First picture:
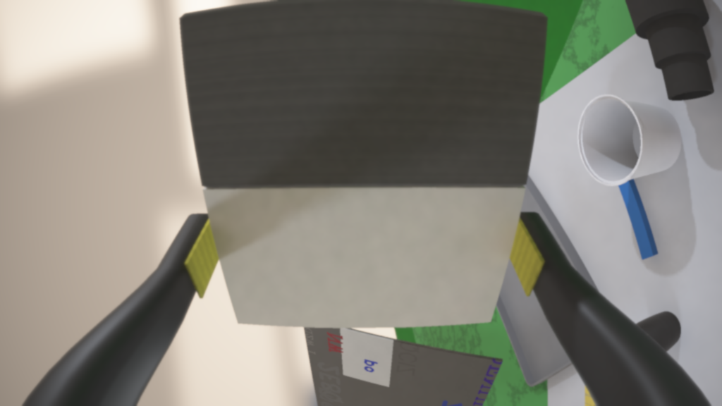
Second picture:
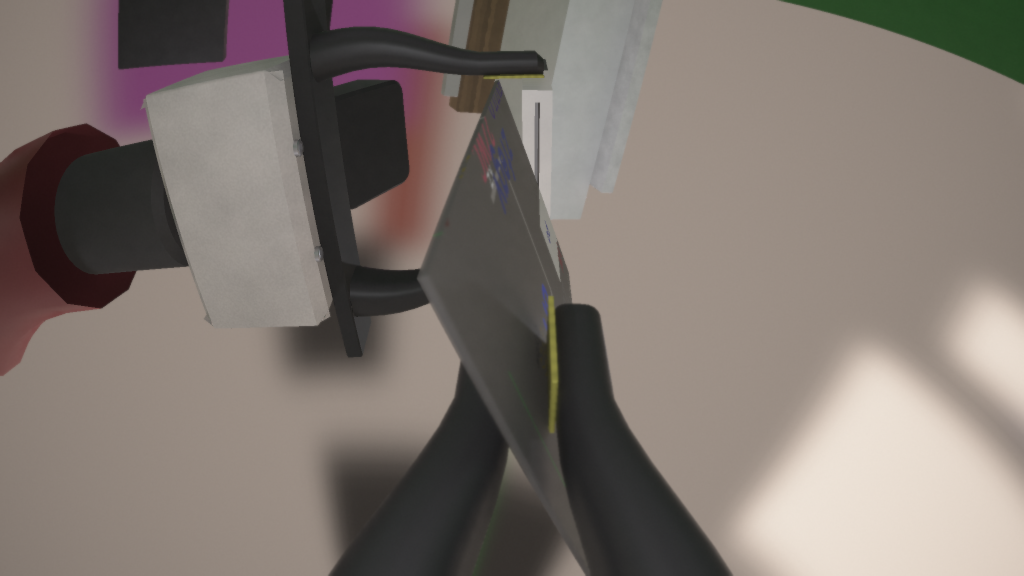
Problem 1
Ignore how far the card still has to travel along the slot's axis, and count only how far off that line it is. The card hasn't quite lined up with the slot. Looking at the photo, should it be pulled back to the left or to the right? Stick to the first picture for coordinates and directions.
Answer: It should be pulled back to the left.
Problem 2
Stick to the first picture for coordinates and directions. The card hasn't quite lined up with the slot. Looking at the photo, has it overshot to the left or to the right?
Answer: It has overshot to the right.
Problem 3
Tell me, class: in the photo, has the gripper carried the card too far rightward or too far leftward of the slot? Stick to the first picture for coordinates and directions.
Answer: It has carried it too far rightward.
